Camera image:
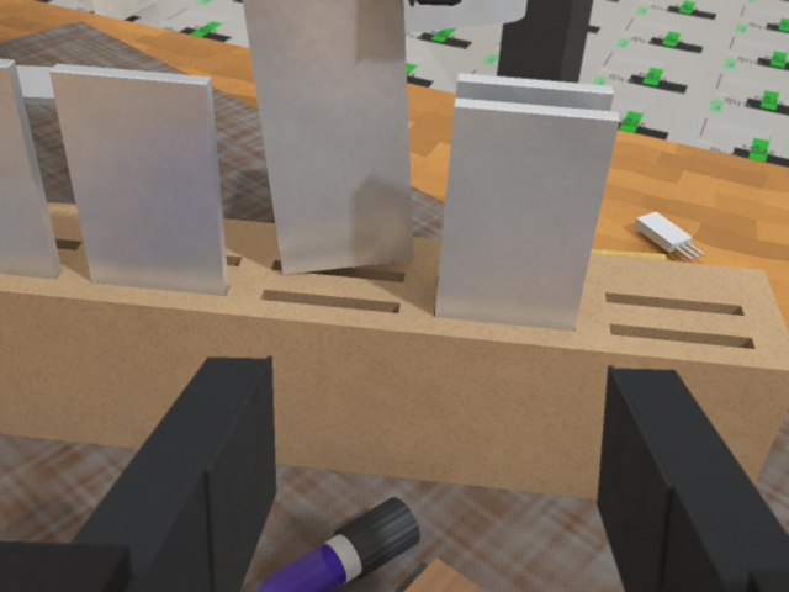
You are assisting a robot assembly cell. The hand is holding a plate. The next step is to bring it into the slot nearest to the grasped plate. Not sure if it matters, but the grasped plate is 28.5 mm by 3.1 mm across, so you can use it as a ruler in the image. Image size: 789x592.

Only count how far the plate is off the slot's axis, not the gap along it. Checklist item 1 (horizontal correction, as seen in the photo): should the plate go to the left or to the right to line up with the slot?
Left

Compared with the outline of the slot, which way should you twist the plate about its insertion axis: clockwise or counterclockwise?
Twist it clockwise.

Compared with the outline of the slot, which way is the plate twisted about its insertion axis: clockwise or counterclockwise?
It's twisted counterclockwise.

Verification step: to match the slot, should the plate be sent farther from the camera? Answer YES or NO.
NO

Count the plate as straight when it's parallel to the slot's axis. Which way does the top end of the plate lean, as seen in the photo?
Left

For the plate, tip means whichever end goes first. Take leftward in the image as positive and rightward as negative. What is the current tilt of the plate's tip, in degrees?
-5°

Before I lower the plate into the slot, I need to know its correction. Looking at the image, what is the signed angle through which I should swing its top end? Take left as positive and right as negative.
-5°
